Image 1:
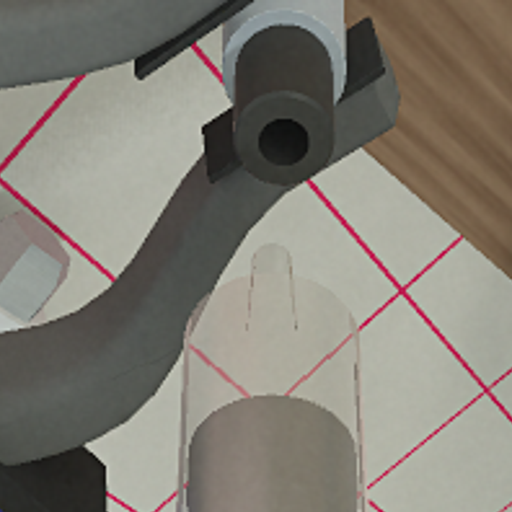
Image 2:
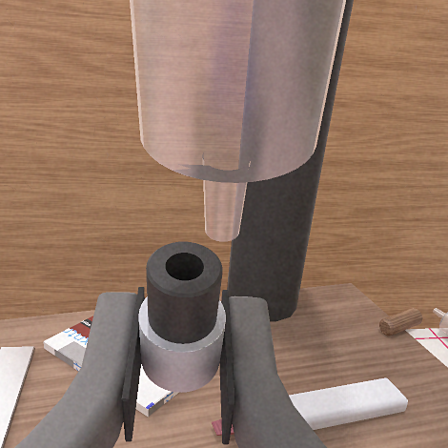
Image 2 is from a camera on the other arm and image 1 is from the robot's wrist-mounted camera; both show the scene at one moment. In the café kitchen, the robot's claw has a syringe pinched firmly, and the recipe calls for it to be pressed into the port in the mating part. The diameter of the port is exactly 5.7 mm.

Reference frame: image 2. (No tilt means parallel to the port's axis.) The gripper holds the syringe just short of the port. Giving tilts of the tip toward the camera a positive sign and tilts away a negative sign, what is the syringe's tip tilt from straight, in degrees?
+2°

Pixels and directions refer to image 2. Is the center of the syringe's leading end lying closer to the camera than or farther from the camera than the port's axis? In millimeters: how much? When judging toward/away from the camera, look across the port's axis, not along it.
closer, 3.9 mm

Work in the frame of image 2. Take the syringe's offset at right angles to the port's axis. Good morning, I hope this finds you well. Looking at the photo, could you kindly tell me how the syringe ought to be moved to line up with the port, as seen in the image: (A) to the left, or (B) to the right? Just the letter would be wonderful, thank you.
A

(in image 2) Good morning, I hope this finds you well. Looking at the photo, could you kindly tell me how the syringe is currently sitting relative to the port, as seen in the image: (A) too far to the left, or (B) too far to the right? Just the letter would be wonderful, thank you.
B
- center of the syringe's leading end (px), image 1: (271, 260)
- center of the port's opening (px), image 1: (283, 142)
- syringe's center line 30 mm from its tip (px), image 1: (272, 466)
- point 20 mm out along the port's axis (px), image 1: (283, 274)
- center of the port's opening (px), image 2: (184, 266)
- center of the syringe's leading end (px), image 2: (222, 230)
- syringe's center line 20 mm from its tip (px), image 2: (231, 71)
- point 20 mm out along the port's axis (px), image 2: (189, 148)
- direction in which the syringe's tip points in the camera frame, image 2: [-0.01, 0.71, 0.70]
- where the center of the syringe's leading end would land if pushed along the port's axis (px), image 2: (215, 288)
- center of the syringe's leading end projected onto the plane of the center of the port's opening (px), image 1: (272, 190)

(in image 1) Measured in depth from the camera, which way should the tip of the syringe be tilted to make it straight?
Toward the camera

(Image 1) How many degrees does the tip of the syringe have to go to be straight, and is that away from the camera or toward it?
3°, toward the camera

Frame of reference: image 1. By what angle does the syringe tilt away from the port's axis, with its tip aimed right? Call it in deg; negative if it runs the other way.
0

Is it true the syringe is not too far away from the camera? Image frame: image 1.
No

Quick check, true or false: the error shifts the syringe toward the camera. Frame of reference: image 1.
False
